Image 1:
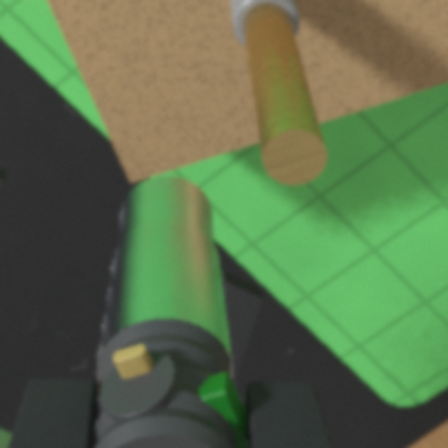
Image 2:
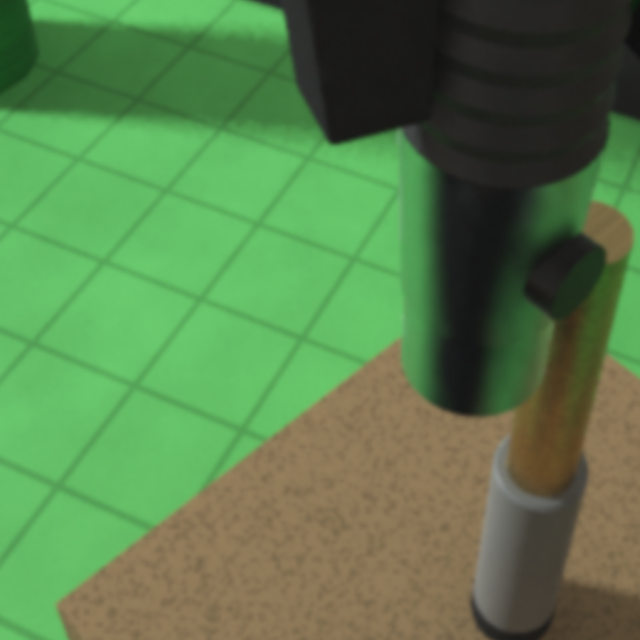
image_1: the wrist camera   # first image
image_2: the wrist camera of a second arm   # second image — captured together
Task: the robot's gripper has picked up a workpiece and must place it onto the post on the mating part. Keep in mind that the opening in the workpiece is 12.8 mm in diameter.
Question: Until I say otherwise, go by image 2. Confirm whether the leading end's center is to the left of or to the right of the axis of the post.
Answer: Left
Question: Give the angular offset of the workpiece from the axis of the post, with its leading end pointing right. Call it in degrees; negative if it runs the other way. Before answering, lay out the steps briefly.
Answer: Leading end at [473, 356]
50 mm back along its center line: [516, 15]
If it were straight, that would be at [514, 15]
The difference has a component of 1.8 px right
At about 11.21 px/mm, that's 1.8 / 11.21 = 0.2 mm
Its back end leans asin(0.2 / 50) = 0° that way
So: 0
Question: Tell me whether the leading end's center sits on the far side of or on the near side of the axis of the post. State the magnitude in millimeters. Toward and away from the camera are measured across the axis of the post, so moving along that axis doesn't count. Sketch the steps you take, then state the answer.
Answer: Image 2: leading end at [473, 356], post at [590, 231]
Image 1: leading end at [166, 214], post at [294, 157]
Let g be the gap along the axis, d the offset away from image 2's camera, and s the offset to the right in image 2
s ≈ -11.7 mm
In image 2 it looks -17.4 mm out along the axis: 0.7 g + 0.72 d + 0.04 s = -17.4
In image 1 it looks 5.8 mm out along the axis: 0.56 g - 0.55 d + 0.63 s = 5.8
Solving: g = 0.2 mm, d = -23.7 mm
So: 23.7 mm to the near side
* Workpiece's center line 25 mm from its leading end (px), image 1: [165, 308]
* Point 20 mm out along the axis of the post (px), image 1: [309, 226]
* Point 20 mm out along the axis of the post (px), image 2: [613, 118]
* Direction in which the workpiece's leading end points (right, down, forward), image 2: [-0.07, 0.74, 0.67]
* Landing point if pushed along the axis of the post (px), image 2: [473, 357]
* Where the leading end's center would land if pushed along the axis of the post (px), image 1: [166, 213]
